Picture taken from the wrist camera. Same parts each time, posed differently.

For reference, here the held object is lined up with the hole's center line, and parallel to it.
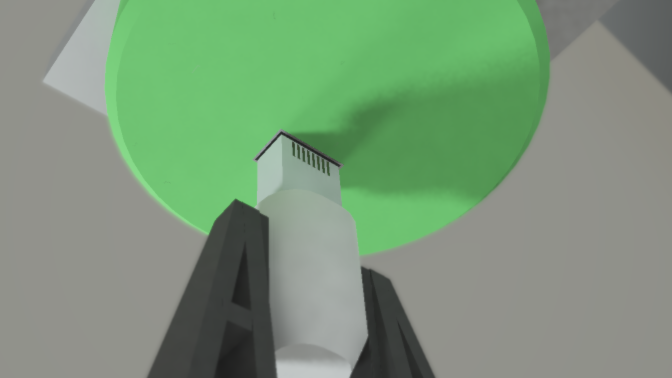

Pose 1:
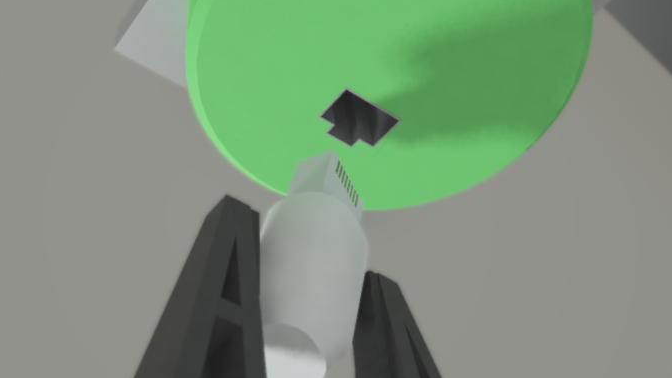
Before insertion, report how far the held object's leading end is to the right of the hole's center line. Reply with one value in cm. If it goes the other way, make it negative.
-0.6

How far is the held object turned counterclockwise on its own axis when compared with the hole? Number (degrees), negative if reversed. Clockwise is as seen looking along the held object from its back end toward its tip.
-24

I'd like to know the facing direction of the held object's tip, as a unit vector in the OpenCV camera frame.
[0.20, -0.57, 0.80]
